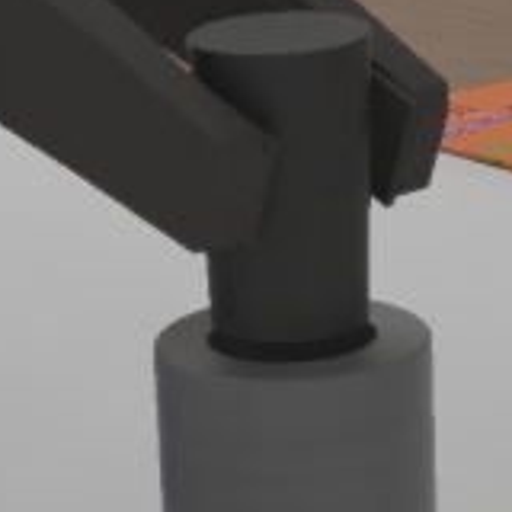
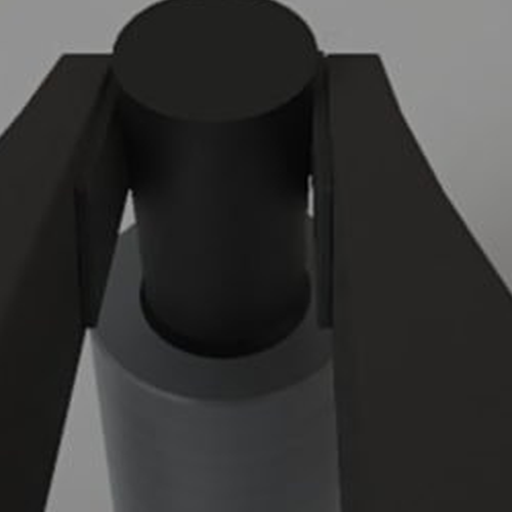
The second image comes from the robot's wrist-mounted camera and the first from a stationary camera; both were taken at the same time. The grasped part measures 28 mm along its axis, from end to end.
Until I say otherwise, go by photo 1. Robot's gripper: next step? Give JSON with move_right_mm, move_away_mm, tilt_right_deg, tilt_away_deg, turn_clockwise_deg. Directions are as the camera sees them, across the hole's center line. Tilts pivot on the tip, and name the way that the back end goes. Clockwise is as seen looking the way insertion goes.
{"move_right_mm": 0.1, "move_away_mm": -0.1, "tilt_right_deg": 0, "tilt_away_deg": 0, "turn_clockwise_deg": 0}
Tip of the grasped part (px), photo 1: (290, 317)
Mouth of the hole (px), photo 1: (291, 335)
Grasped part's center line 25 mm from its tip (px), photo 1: (279, 60)
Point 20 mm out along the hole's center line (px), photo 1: (283, 131)
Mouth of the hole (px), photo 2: (225, 290)
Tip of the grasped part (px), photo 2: (224, 279)
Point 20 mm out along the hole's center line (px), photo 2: (219, 135)
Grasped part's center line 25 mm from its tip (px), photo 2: (216, 76)
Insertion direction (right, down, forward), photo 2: [0.00, 0.75, 0.66]
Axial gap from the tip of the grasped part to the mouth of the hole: 1.8 mm
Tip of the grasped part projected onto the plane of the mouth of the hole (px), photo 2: (224, 291)
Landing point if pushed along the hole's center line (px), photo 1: (290, 335)
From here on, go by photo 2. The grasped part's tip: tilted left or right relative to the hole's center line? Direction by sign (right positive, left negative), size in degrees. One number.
0
